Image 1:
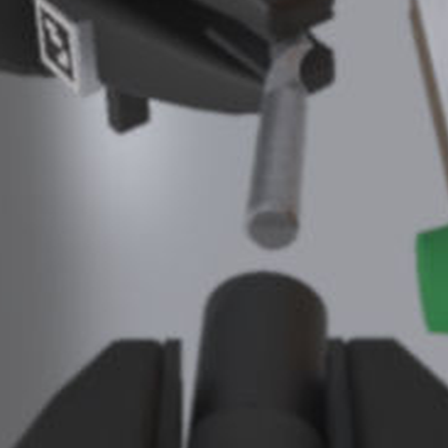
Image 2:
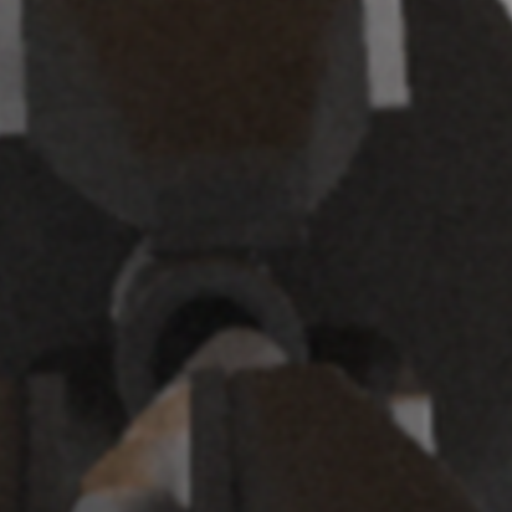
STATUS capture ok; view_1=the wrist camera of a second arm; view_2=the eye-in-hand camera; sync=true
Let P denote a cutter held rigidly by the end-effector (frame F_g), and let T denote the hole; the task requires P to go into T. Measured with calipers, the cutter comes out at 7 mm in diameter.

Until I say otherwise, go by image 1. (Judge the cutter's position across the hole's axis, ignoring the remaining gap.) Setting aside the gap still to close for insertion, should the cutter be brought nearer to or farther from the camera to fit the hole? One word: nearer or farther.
farther
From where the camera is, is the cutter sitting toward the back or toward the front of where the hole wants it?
front
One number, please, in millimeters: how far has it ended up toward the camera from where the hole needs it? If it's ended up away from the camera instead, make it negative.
+1.6 mm
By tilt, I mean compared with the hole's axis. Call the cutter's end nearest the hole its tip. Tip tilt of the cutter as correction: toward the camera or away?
As correction, the tip should be tilted 7.9° away from the camera.
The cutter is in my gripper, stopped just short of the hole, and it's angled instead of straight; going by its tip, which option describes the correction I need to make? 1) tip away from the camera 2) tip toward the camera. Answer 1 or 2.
1
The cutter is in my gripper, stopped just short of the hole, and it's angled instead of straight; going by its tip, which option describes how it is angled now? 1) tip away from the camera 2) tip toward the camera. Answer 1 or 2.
2
